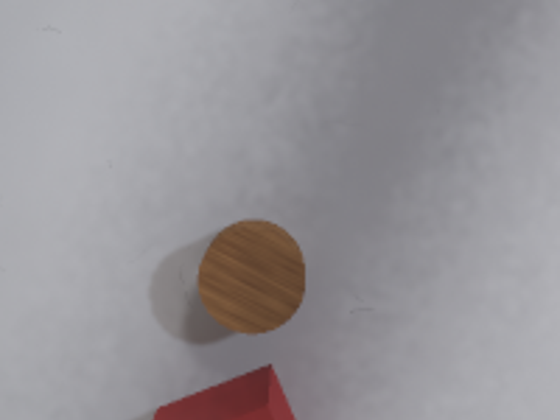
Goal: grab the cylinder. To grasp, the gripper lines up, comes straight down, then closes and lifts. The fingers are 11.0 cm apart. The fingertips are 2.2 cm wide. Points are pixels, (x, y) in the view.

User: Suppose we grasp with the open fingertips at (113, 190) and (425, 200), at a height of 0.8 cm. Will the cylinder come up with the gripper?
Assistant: No.
